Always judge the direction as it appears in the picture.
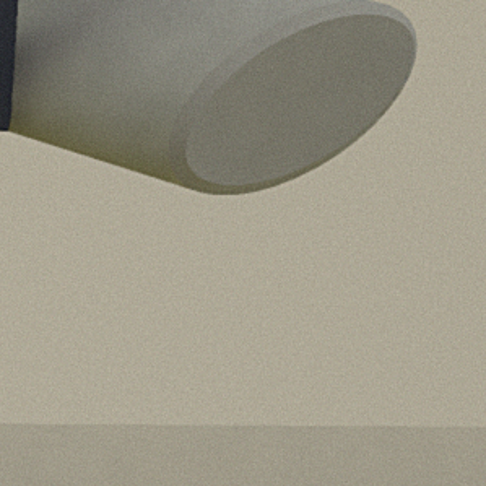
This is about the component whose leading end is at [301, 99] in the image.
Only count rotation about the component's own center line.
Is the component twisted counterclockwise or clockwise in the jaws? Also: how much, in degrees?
30° counterclockwise
